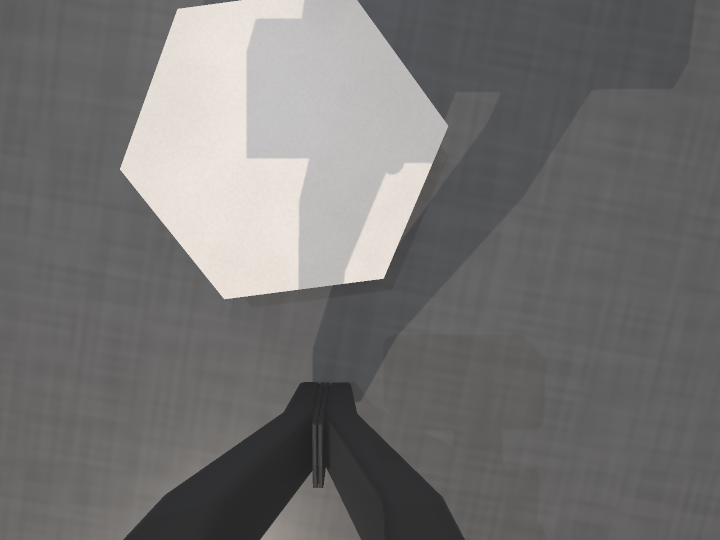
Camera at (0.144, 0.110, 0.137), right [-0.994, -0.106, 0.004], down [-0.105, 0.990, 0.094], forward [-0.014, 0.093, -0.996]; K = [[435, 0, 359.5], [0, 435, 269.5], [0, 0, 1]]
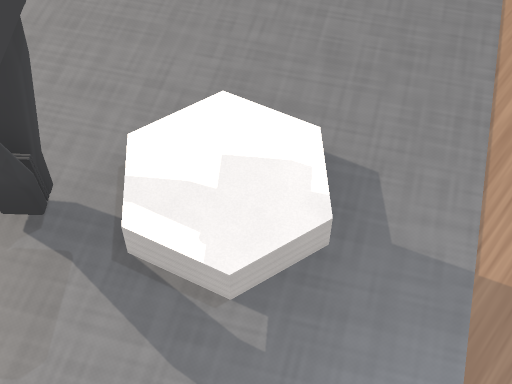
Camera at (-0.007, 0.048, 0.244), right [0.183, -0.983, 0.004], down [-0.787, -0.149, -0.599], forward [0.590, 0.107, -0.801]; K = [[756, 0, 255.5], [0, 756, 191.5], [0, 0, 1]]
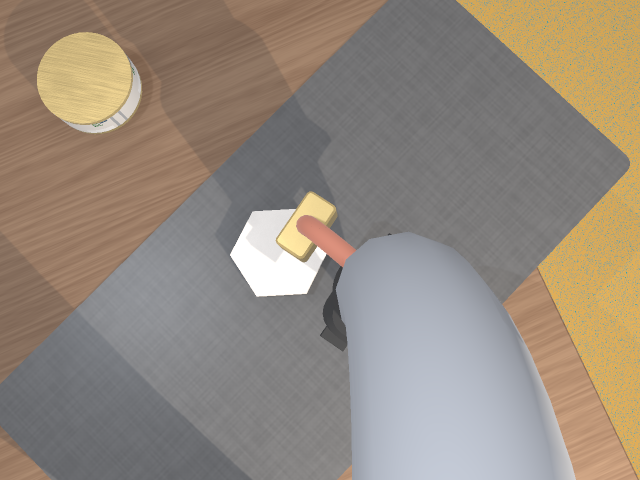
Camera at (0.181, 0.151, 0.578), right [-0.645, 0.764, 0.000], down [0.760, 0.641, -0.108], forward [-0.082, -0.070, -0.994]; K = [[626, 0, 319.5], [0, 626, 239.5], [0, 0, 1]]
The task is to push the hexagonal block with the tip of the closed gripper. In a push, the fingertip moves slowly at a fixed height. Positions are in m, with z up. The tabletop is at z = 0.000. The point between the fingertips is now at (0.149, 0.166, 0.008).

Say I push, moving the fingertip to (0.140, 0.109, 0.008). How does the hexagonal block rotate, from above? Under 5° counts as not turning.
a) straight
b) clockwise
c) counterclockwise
c

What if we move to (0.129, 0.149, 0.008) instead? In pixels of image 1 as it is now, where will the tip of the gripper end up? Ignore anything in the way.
(393, 361)

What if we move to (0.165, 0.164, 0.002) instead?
(276, 392)

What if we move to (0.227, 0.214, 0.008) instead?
(62, 530)

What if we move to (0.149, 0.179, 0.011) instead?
(319, 457)

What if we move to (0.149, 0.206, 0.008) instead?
(312, 531)

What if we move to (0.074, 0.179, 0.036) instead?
(609, 538)

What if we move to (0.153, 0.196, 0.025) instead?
(292, 538)
